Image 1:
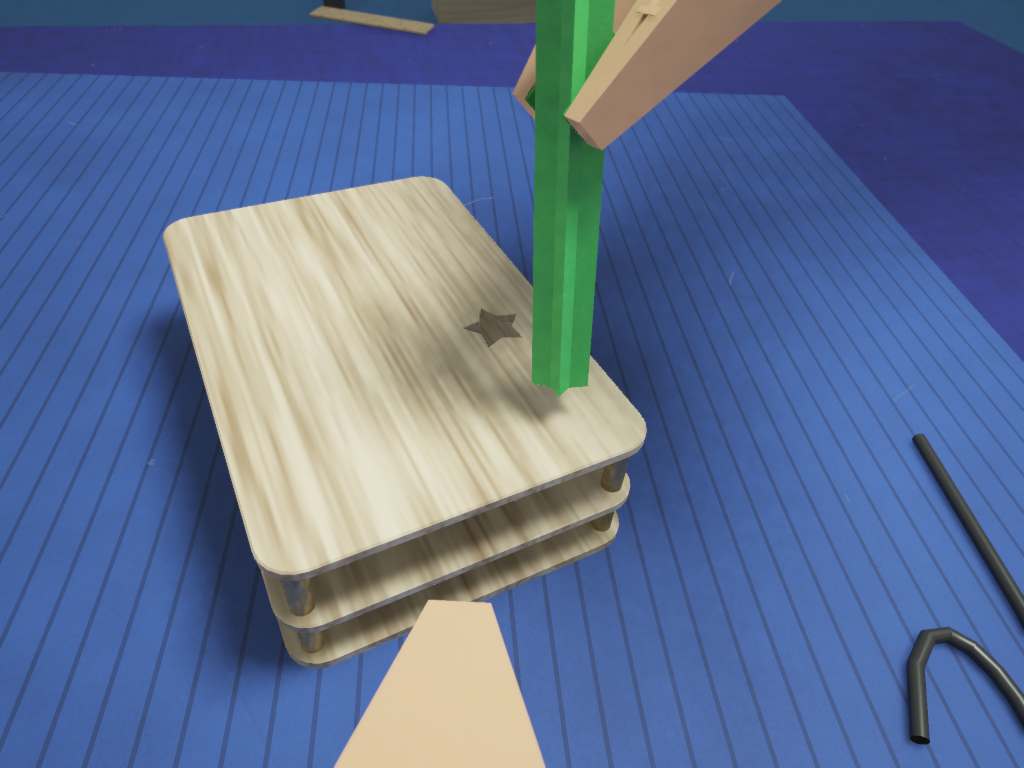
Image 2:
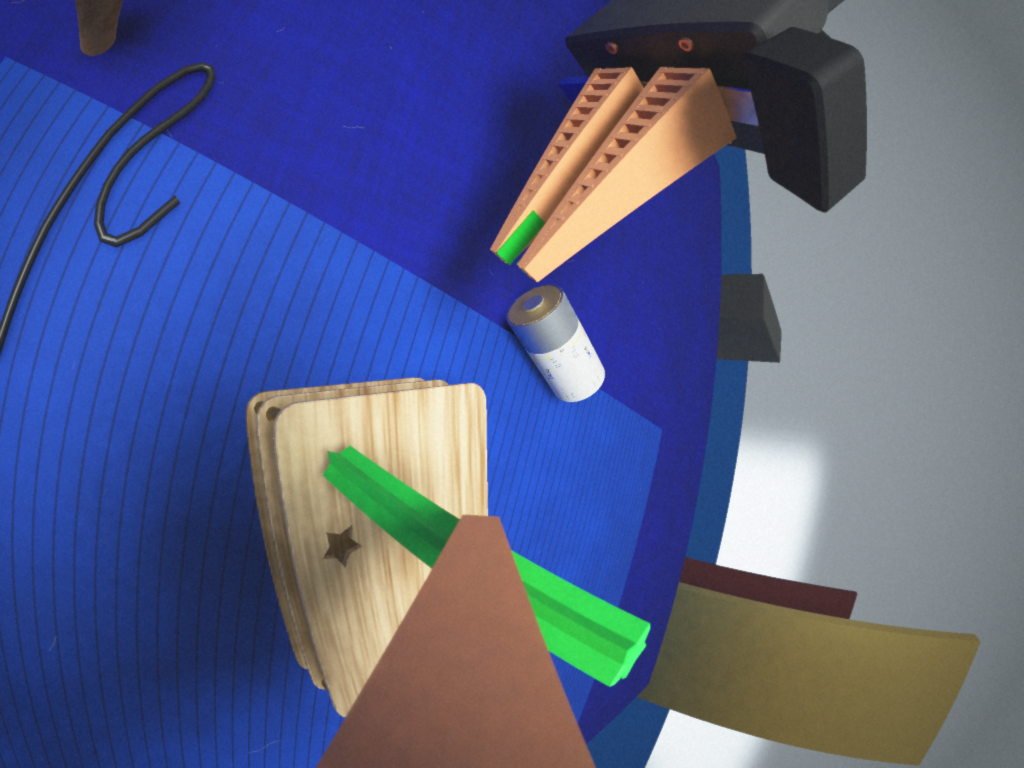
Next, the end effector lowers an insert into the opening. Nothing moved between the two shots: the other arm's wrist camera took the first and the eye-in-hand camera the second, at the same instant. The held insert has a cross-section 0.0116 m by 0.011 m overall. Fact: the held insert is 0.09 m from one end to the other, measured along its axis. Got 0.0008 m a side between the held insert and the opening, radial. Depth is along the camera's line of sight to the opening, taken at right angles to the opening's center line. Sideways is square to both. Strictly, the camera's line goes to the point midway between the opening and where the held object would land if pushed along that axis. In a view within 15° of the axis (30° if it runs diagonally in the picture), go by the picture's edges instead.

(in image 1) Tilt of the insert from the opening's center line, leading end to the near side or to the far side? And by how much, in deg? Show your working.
Leading end at (559, 380)
50 mm back along its center line: (569, 139)
If it were straight, that would be at (594, 156)
The difference has a component of 17.7 px to the far side
At about 2.75 px/mm, that's 17.7 / 2.75 = 6.4 mm
Its rear end leans asin(6.4 / 50) = 7° that way, so its leading end points to the near side
Answer: Near side, 7 degrees

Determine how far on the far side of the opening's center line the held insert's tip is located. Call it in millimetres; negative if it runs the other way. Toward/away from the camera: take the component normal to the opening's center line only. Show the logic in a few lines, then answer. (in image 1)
Image 1: leading end at (559, 380), opening at (494, 326)
Image 2: leading end at (339, 463), opening at (341, 546)
Let g be the gap along the axis, d the offset away from image 1's camera, and s the offset to the right in image 1
s ≈ 15.9 mm
In image 1 it looks -10.5 mm out along the axis: 0.77 g + 0.64 d - 0.04 s = -10.5
In image 2 it looks -17.6 mm across the axis (down is positive): 0.94 d + 0.34 s = -17.6
Solving: g = 7.5 mm, d = -24.5 mm
Answer: -24.5

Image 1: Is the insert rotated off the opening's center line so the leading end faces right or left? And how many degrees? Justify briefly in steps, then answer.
Leading end at (559, 380)
50 mm back along its center line: (569, 139)
If it were straight, that would be at (594, 156)
The difference has a component of 25.0 px left
At about 6.12 px/mm, that's 25.0 / 6.12 = 4.1 mm
Its rear end leans asin(4.1 / 50) = 5° that way, so its leading end points right
Answer: Right, 5 degrees

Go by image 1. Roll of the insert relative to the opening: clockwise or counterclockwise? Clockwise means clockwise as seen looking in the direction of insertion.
Counterclockwise
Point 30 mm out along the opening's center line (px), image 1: (501, 217)
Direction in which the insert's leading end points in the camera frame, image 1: [0.01, 0.80, 0.59]
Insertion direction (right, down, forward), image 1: [-0.06, 0.72, 0.70]
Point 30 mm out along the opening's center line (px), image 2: (394, 586)
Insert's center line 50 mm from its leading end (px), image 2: (457, 552)
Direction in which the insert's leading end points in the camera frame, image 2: [-0.74, -0.22, 0.63]
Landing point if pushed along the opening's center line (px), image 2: (328, 458)
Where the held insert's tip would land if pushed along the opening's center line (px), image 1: (556, 405)
